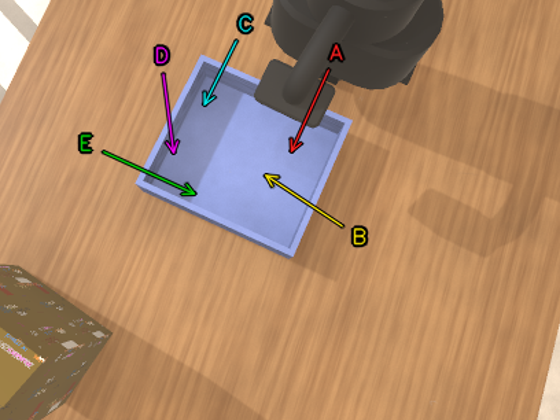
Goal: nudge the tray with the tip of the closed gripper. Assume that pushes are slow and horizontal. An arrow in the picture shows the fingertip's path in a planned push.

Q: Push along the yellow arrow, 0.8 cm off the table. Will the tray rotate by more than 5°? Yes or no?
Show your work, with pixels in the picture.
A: The push goes from (342, 226) to (266, 175).
In the picture, it goes mostly left.
The center of mass is at (245, 158).
The push's line passes through the center of mass.
Pushing left, through the center of mass, slides it with almost no turn.
Answer: No
